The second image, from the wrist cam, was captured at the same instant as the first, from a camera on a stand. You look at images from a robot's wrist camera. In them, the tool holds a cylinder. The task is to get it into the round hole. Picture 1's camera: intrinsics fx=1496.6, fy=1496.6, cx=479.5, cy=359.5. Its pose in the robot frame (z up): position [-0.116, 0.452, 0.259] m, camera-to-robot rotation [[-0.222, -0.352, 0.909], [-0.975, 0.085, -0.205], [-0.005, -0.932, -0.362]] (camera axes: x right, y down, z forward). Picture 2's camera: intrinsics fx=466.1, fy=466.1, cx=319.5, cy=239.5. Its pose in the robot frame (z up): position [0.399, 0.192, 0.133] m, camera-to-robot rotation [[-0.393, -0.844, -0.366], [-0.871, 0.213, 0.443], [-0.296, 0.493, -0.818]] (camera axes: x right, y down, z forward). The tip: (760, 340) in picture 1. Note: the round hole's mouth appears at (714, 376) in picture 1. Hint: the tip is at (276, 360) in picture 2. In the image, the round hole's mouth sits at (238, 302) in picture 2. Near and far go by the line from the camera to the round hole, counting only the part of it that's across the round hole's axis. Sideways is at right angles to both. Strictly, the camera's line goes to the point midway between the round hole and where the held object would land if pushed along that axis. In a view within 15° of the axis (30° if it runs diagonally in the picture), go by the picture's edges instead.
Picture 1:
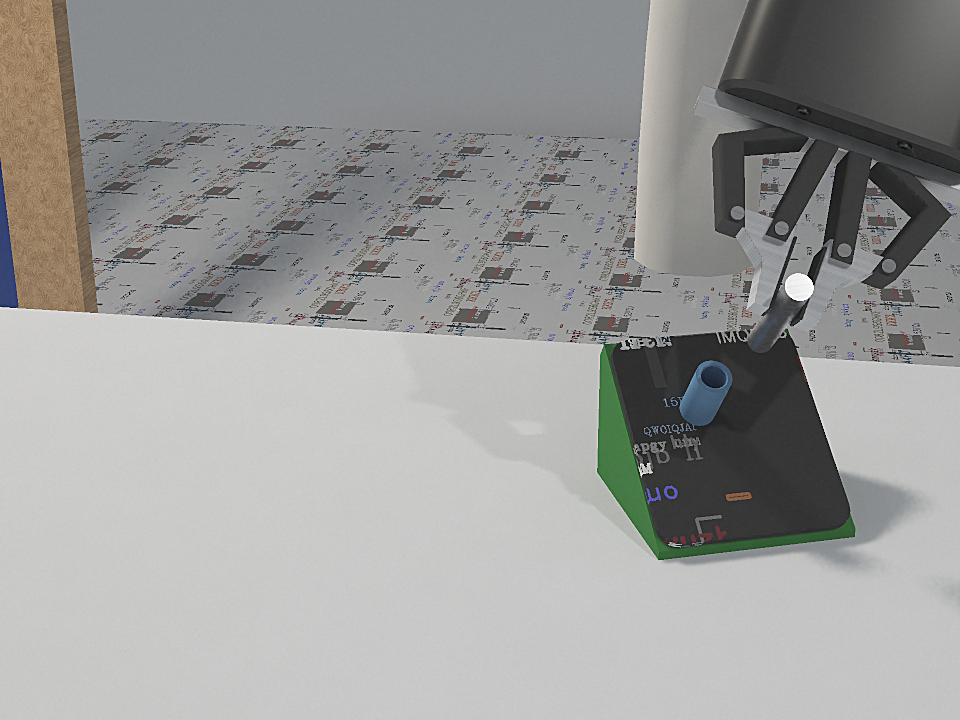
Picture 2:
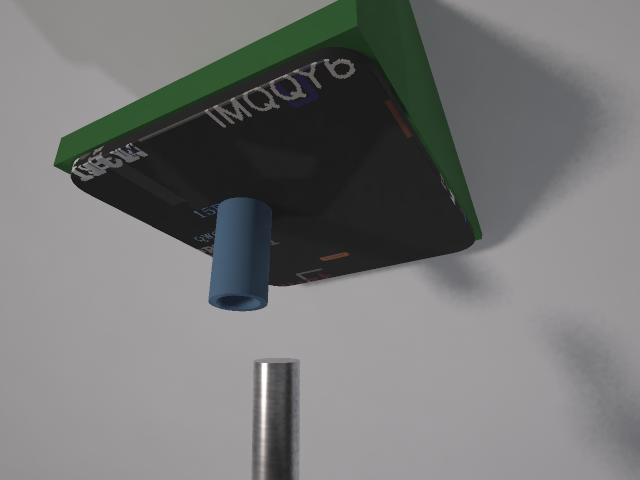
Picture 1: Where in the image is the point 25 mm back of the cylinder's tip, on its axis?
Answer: (775, 319)
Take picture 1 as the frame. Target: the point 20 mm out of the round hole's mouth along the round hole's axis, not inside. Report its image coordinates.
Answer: (729, 346)
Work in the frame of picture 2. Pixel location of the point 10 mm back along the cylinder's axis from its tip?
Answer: (276, 413)
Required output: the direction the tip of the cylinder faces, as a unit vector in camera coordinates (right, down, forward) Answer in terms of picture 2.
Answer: [0.00, -0.99, 0.14]
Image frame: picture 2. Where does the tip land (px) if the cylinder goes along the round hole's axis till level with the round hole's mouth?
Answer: (279, 286)
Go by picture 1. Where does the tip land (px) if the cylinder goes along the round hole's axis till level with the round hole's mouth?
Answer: (748, 363)
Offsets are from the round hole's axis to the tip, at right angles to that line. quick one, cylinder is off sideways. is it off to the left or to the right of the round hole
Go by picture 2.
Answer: to the right
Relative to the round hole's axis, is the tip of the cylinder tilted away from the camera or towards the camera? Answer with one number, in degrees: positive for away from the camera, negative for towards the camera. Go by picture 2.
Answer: -17.1
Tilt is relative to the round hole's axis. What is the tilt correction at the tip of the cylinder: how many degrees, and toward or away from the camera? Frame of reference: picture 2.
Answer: 17.1° away from the camera
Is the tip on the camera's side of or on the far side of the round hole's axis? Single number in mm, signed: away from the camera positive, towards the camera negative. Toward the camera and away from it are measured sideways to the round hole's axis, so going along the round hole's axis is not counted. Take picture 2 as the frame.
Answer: -12.1
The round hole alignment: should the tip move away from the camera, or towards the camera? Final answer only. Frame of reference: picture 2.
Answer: Away
